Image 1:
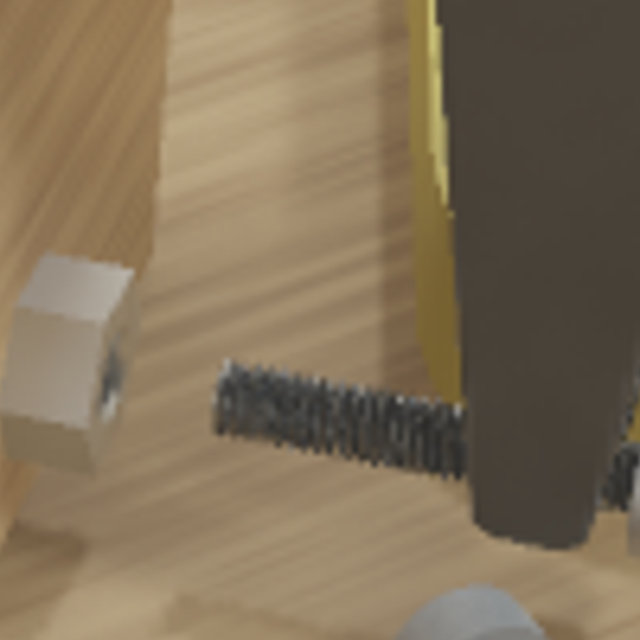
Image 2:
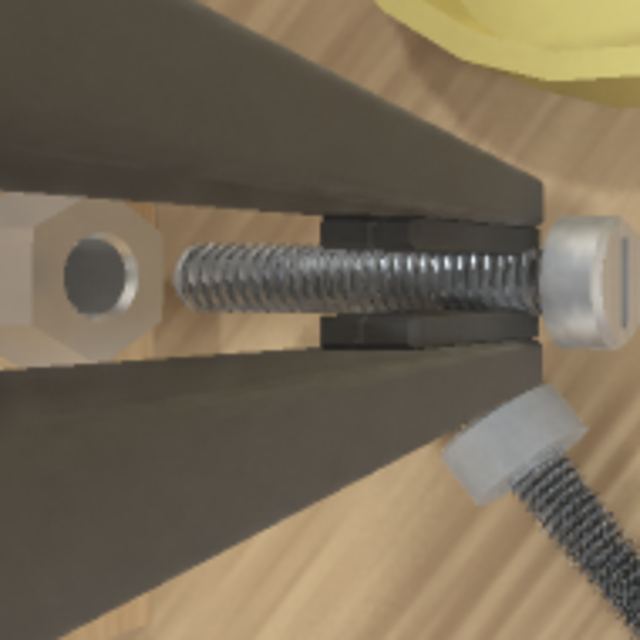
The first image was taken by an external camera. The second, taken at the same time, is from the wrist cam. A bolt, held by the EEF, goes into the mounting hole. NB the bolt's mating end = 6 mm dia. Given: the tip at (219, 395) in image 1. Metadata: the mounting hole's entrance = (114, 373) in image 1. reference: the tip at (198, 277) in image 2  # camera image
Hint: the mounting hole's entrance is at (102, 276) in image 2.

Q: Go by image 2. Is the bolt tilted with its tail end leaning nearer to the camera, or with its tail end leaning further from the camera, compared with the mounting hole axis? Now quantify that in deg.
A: 0°
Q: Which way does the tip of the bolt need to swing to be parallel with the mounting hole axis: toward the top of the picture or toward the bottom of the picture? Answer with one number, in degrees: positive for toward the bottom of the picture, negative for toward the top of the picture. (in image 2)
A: 0
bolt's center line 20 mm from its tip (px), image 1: (486, 449)
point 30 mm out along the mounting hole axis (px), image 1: (513, 453)
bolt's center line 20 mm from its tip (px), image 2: (433, 280)
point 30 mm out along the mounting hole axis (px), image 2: (455, 281)
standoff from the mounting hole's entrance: 8.0 mm
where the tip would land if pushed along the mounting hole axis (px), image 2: (103, 276)
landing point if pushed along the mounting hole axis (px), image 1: (114, 374)
